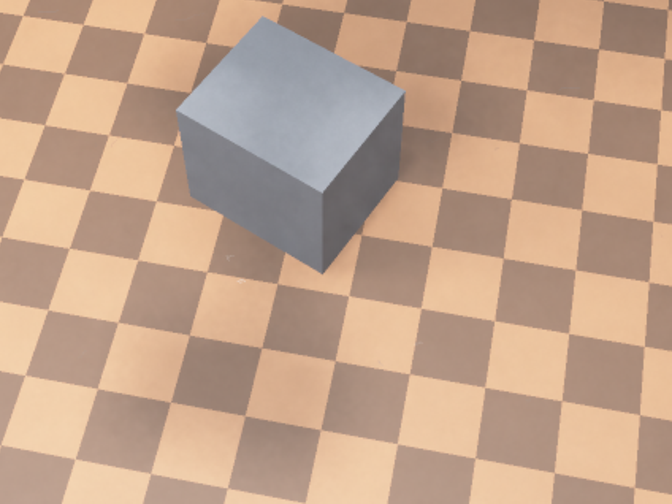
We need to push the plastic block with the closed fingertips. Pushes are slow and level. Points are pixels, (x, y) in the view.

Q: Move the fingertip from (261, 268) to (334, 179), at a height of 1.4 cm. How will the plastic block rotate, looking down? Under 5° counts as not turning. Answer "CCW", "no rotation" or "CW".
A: CCW
